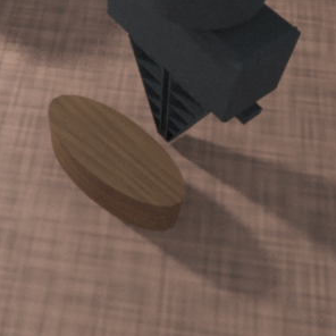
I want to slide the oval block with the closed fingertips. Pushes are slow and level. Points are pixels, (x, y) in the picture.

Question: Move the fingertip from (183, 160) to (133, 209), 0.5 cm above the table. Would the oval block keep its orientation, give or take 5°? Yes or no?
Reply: No
